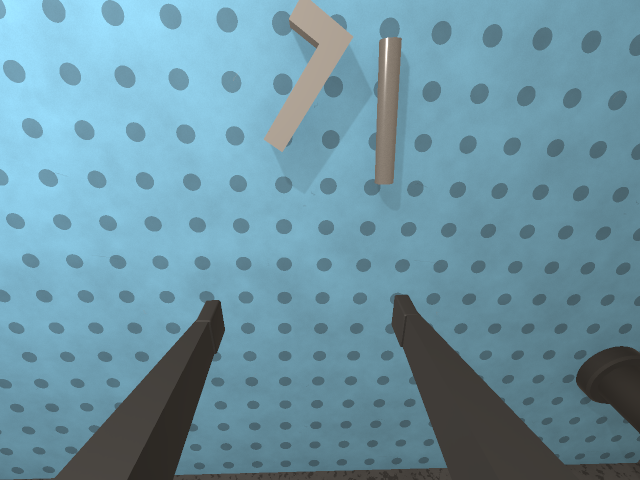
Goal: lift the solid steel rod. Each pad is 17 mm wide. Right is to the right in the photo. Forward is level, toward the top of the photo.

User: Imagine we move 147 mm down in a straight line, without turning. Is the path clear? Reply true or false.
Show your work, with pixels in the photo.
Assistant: Path of the gripper's tip: (308, 312) to (306, 217)
Height above the table: 174 mm to 27 mm
Nothing is in the way.
Answer: true
